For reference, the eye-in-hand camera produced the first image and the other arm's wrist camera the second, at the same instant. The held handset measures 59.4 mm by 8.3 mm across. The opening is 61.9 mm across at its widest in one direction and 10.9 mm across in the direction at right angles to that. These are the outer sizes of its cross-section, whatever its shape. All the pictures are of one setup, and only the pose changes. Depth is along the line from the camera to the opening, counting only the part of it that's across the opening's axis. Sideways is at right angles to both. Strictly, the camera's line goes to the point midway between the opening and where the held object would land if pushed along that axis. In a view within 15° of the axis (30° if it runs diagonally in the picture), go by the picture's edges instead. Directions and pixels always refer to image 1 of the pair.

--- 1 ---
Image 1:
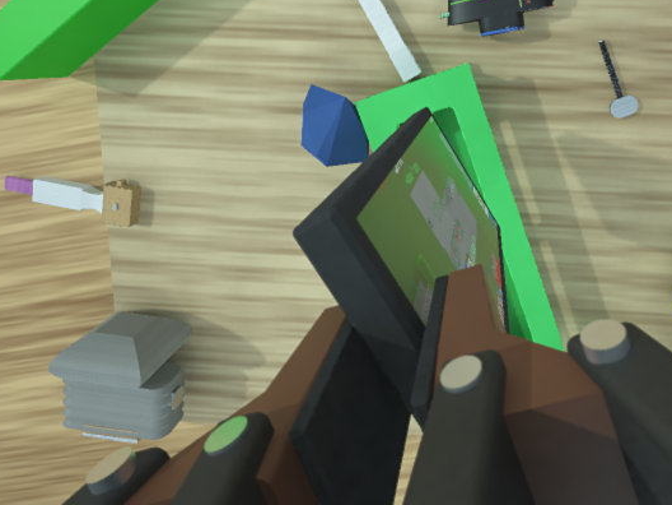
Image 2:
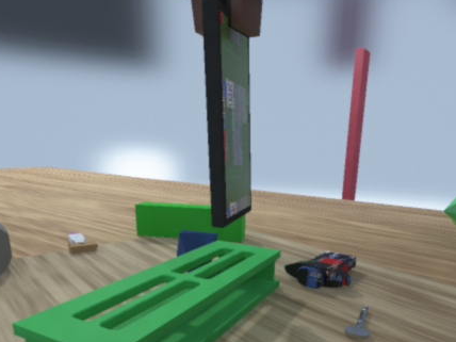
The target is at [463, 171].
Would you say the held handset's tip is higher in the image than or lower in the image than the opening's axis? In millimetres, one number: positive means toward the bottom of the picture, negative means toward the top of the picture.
-7
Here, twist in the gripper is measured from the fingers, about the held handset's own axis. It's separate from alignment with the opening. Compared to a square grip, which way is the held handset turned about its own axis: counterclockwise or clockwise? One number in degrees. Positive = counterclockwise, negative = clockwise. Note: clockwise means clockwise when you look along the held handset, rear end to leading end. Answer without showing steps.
11.6
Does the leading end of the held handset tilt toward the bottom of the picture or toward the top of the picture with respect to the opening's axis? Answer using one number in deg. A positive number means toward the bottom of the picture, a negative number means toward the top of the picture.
-1.3
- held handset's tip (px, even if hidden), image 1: [456, 172]
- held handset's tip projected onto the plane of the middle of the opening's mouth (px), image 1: [458, 157]

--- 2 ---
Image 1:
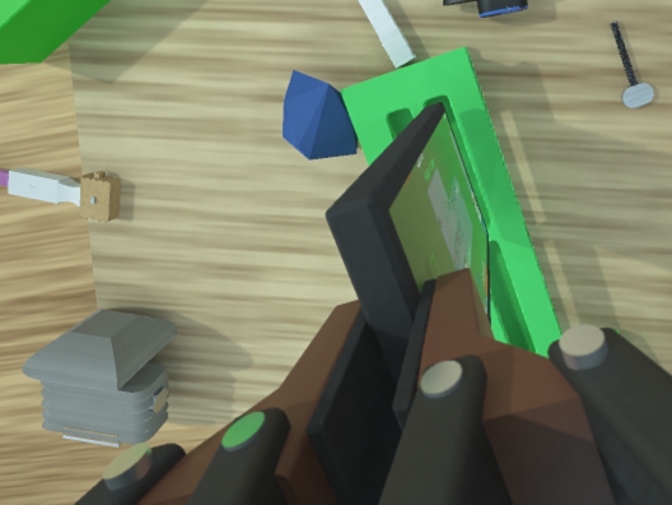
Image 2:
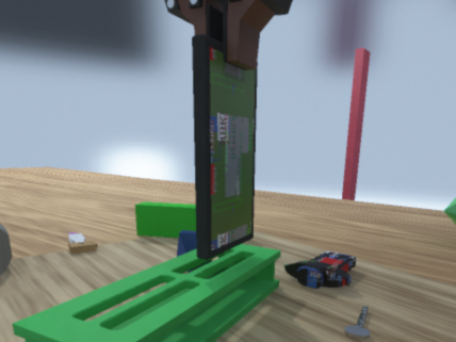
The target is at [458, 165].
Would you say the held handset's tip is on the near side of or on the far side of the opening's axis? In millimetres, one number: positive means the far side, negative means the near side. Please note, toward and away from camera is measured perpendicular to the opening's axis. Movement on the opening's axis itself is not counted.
0
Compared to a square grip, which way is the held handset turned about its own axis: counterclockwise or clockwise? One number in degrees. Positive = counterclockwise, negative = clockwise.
0.0
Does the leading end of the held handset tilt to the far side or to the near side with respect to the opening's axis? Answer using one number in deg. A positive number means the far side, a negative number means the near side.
0.0
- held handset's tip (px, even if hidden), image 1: [456, 172]
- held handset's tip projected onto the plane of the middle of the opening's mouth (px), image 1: [458, 165]

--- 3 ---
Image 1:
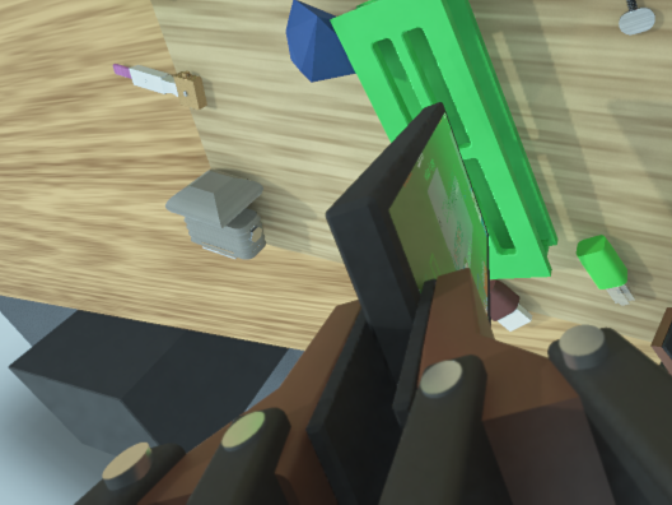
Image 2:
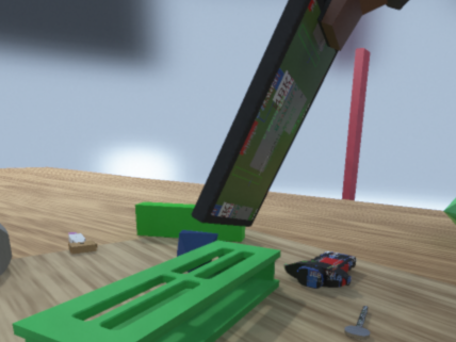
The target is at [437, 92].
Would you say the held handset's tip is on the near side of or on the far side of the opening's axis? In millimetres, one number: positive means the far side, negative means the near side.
5
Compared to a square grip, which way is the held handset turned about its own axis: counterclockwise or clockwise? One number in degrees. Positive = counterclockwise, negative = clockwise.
0.0
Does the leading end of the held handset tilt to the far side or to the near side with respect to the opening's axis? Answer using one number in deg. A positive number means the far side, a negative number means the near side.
24.9
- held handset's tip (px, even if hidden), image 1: [456, 172]
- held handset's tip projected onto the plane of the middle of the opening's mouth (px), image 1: [479, 132]

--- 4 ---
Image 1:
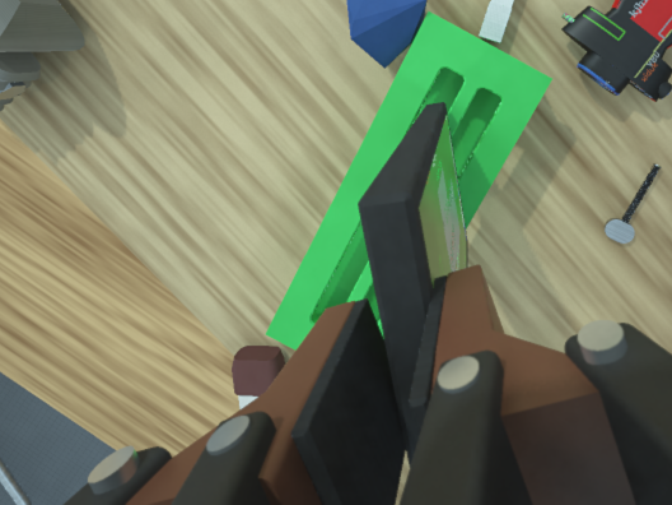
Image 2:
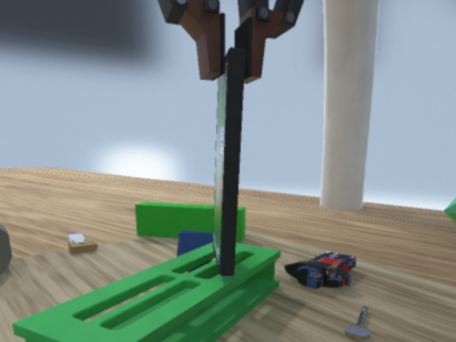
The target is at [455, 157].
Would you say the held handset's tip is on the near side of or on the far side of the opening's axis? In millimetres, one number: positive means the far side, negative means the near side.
7
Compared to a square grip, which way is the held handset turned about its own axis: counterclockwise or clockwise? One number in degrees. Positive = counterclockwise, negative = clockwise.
-10.1
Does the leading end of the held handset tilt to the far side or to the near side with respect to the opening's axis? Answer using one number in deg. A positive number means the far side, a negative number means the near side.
1.0
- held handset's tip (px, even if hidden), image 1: [446, 174]
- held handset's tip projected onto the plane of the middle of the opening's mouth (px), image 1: [447, 171]

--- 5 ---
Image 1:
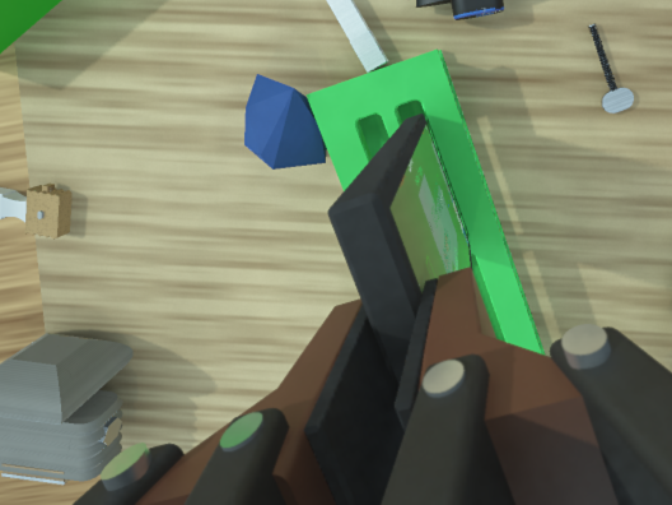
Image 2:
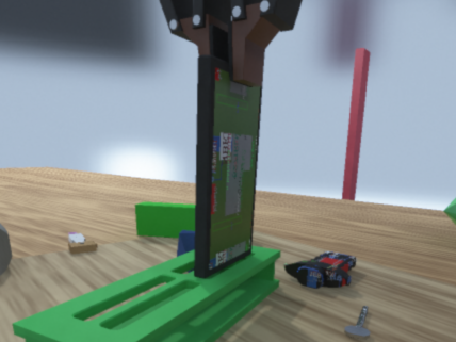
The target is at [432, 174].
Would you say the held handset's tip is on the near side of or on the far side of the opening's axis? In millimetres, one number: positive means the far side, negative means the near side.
3
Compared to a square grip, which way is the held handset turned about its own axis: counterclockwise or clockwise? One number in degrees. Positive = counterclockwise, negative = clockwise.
0.0
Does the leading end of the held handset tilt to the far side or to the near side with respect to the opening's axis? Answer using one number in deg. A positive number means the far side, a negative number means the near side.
1.8
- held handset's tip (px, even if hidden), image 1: [438, 183]
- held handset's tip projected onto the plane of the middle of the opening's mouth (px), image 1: [438, 183]

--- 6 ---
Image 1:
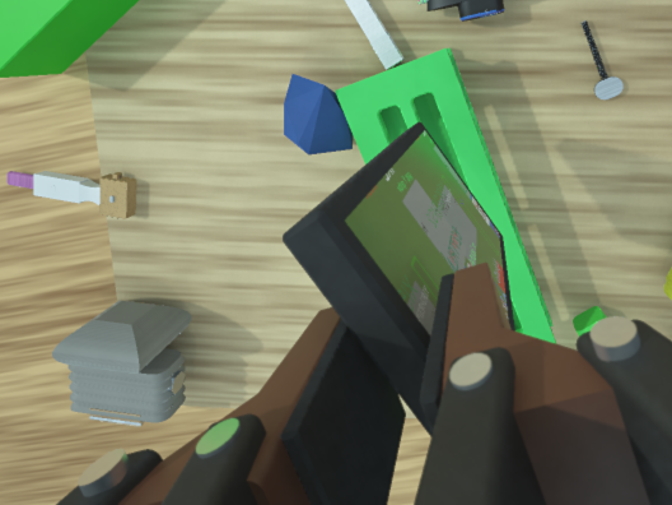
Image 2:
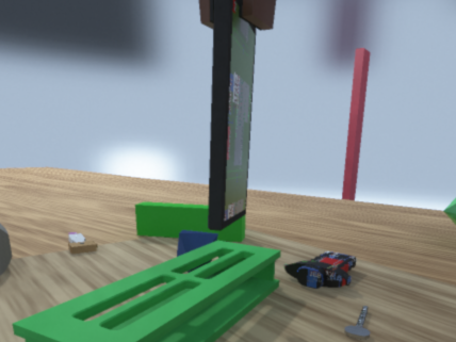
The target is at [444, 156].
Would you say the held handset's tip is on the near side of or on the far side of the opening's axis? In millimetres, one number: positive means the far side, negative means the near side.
3
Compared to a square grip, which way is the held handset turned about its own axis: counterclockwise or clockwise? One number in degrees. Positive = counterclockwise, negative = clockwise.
16.7
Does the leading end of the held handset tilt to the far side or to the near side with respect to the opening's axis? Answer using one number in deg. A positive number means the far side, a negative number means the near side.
2.6
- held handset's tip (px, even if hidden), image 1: [454, 184]
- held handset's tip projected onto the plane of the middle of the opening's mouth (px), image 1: [458, 166]
